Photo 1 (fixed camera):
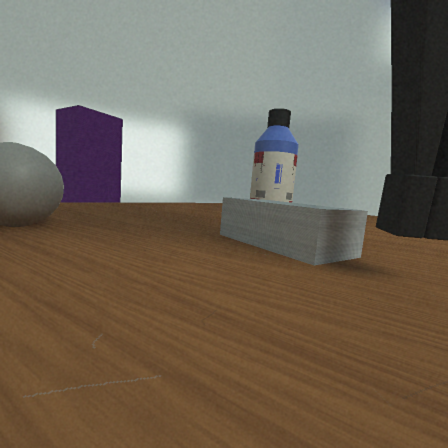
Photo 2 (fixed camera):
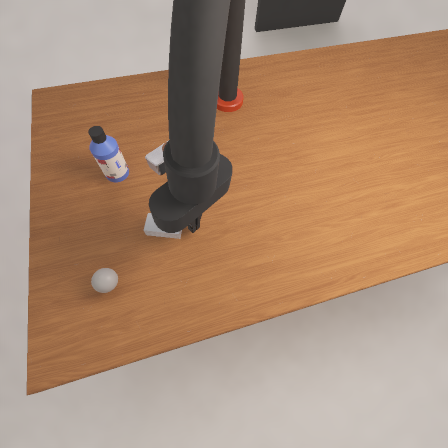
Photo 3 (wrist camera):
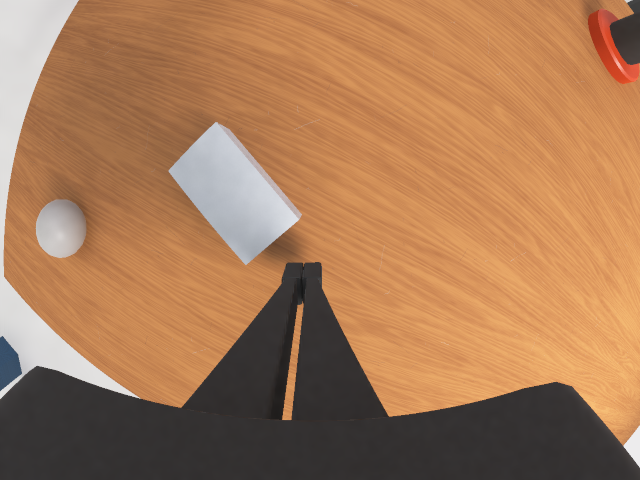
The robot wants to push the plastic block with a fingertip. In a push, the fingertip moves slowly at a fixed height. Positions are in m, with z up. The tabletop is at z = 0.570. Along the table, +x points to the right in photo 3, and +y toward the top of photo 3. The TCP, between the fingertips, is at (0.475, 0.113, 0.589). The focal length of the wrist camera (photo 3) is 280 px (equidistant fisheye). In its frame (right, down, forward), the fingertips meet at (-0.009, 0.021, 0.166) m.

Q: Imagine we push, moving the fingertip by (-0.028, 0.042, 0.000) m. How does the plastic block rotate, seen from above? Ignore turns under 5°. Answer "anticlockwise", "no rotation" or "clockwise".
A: anticlockwise

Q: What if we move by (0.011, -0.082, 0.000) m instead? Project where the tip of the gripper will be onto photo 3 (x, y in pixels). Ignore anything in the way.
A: (322, 381)

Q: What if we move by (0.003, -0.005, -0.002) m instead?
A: (309, 281)

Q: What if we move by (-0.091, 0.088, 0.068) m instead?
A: (85, 119)

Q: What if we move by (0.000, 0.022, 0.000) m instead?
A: (303, 239)

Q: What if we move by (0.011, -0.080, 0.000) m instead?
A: (322, 379)
